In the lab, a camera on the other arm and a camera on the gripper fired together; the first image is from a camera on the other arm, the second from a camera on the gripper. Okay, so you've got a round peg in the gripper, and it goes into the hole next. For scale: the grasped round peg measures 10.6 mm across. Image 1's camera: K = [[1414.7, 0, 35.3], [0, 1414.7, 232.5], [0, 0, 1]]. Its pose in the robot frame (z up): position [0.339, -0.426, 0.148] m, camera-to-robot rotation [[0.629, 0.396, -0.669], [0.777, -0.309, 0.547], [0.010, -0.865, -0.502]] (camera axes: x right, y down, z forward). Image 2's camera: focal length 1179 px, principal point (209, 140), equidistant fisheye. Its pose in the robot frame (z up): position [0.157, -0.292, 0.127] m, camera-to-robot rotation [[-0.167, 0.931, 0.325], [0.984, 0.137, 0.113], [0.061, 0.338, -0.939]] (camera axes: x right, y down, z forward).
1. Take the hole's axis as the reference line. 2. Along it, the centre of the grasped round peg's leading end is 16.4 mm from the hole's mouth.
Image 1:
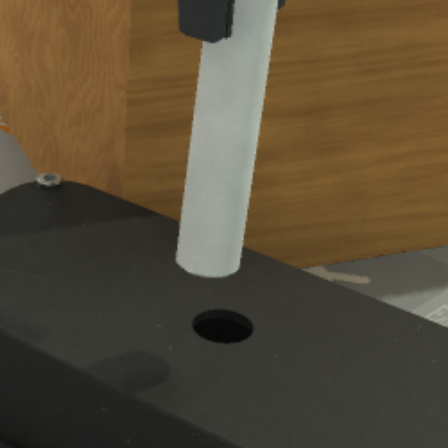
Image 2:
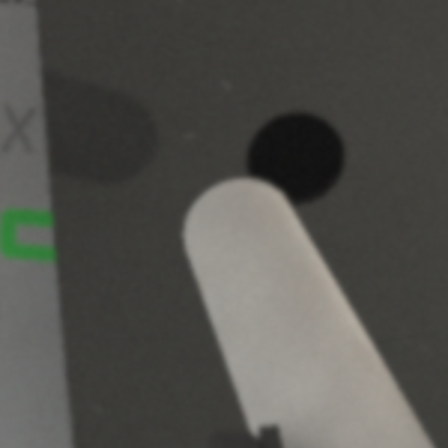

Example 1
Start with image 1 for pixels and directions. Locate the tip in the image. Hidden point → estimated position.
(207, 265)
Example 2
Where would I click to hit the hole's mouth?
(222, 326)
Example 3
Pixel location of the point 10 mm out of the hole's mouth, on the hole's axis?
(227, 278)
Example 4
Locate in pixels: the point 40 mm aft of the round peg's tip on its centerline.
(238, 34)
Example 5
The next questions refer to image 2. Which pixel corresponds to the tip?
(238, 228)
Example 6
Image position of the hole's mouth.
(296, 159)
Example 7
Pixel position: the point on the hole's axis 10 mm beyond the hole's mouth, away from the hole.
(309, 194)
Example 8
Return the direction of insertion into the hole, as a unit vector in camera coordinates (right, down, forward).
[-0.06, -0.34, 0.94]
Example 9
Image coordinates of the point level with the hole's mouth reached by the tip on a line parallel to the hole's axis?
(225, 166)
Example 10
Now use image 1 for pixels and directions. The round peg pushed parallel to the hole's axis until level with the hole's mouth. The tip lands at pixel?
(200, 345)
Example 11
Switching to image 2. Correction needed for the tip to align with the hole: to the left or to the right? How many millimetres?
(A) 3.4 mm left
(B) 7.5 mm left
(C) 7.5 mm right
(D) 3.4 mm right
C
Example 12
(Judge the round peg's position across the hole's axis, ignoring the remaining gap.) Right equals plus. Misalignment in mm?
-7.5 mm
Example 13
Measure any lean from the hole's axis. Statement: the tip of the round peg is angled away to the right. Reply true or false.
false
